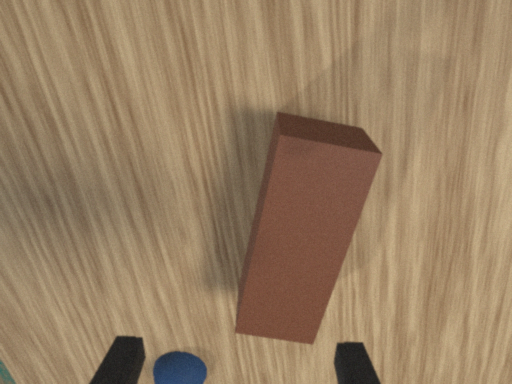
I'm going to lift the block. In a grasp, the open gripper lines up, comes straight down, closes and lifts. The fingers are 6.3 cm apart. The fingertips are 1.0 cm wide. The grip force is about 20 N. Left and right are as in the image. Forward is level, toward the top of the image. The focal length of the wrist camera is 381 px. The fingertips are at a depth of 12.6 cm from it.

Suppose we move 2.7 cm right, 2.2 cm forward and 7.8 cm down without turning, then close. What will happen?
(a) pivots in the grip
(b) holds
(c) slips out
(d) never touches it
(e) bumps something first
b

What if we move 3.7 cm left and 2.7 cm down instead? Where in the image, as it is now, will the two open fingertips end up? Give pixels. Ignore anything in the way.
(71, 289) and (229, 293)

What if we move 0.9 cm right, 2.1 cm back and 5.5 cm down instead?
(199, 285) and (329, 288)

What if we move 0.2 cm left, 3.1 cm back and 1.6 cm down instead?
(161, 367) and (316, 371)

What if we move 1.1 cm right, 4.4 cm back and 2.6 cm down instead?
(198, 369) and (340, 373)
